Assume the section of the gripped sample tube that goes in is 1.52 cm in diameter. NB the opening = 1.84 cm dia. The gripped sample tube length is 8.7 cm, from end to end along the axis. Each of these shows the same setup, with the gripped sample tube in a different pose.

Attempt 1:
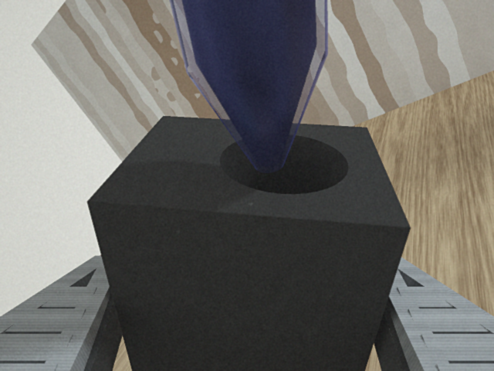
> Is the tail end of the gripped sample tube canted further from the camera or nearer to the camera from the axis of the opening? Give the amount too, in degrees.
4.9° nearer
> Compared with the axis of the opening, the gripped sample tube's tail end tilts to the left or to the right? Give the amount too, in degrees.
8.3° left
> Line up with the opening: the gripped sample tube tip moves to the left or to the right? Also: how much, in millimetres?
2 mm right
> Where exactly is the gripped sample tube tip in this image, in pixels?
(269, 164)

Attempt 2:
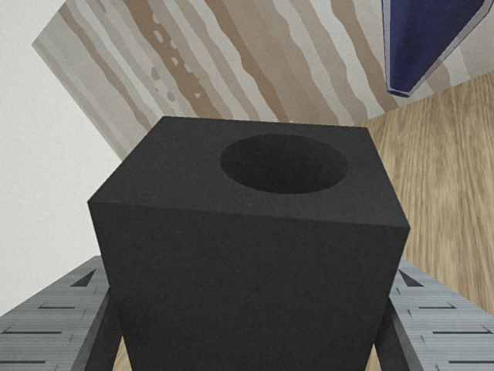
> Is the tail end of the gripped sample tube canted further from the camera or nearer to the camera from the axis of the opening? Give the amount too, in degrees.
3.8° further
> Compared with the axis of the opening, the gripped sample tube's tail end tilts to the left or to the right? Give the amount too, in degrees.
7.8° right
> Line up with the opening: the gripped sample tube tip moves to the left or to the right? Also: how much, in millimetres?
15 mm left
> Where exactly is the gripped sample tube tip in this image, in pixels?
(397, 93)

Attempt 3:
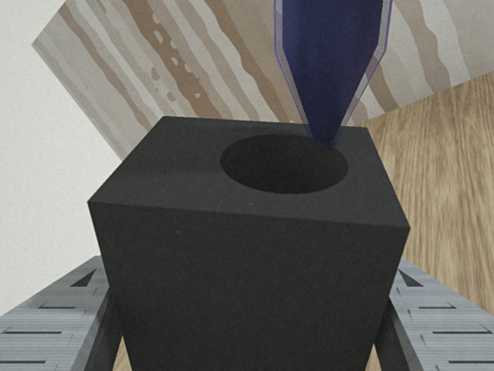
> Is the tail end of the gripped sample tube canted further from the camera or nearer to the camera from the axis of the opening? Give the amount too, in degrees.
3.1° further
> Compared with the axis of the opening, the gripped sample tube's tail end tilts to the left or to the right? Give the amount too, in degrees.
4.0° left
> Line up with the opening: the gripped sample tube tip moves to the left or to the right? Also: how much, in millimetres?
6 mm left
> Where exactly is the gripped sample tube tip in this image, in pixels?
(323, 142)
